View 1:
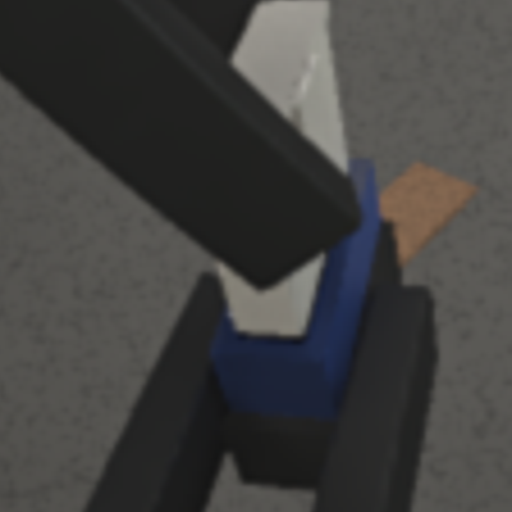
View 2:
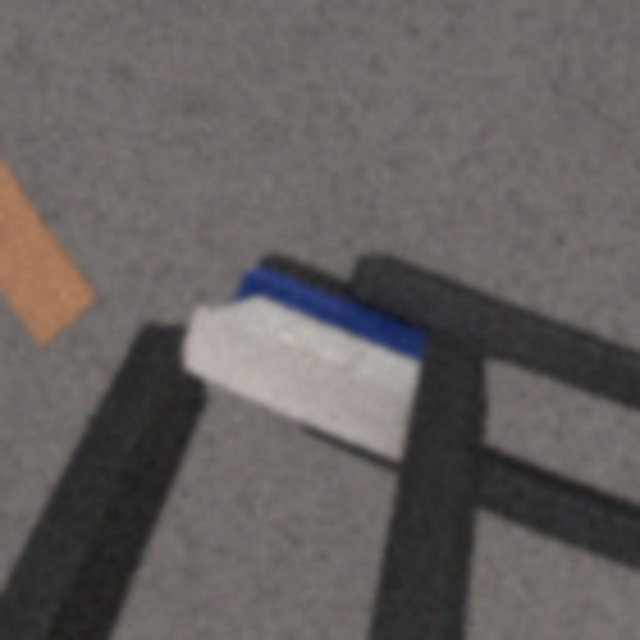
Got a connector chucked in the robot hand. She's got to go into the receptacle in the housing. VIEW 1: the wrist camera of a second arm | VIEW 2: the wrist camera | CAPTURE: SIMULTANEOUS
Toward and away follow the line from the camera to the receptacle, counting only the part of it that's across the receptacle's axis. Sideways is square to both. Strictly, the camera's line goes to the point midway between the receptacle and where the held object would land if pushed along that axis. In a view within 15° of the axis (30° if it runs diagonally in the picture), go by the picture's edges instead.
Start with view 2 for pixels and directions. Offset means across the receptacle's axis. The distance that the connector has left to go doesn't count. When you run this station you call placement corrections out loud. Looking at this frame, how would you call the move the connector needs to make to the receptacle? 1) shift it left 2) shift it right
1
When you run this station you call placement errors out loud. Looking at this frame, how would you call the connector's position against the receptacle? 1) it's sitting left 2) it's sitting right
2
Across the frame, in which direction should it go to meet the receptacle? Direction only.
left
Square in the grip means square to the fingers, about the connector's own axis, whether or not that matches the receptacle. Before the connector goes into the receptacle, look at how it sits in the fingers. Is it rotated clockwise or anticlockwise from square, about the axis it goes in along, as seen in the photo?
It's rotated clockwise from square.
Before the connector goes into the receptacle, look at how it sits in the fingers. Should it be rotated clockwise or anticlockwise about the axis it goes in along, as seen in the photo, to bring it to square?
It should be rotated anticlockwise.
